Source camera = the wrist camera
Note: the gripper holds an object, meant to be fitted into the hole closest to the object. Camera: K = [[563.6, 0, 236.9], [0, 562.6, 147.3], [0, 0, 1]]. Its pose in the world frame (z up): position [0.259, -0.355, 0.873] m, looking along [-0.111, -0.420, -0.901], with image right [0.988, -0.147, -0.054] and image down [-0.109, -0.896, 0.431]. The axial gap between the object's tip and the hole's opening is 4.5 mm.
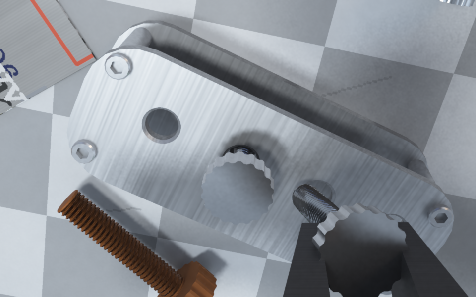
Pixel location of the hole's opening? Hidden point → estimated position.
(316, 196)

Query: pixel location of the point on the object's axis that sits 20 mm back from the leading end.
(332, 224)

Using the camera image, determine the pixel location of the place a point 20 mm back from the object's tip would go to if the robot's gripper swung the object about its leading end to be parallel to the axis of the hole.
(310, 252)

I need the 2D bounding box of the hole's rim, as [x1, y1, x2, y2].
[300, 182, 332, 210]

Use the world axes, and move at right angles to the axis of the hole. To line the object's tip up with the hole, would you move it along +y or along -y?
-y

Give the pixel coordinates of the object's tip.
(304, 196)

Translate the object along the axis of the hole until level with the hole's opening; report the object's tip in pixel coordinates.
(303, 186)

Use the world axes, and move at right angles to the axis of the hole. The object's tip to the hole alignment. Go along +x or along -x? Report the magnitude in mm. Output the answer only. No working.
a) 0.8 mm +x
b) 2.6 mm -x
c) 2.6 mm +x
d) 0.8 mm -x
c

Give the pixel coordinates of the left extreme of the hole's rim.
(300, 198)

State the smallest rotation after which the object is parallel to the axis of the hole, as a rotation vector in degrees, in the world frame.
[14, -13, 0]

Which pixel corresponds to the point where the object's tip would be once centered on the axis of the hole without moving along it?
(318, 207)

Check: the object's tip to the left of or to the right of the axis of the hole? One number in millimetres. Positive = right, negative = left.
-2.6

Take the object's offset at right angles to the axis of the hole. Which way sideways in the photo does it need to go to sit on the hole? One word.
right

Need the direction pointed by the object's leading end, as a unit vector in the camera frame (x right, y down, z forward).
[-0.13, -0.16, 0.98]

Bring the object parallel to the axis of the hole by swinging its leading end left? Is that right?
No

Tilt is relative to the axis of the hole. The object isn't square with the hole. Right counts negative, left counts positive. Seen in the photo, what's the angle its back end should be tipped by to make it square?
13°

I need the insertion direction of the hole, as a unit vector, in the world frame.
[0.00, 0.00, -1.00]

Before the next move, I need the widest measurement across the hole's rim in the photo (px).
32

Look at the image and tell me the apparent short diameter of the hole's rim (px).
27

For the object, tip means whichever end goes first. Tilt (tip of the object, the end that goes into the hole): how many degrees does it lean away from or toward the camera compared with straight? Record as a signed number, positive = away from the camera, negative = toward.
14°

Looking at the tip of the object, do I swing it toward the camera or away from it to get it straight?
Toward

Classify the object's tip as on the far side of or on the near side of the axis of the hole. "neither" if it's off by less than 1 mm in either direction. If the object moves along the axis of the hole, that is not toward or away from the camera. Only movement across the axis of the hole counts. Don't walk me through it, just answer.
Near side

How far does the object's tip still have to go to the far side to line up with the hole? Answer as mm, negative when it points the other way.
+2.9

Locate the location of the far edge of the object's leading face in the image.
(307, 209)
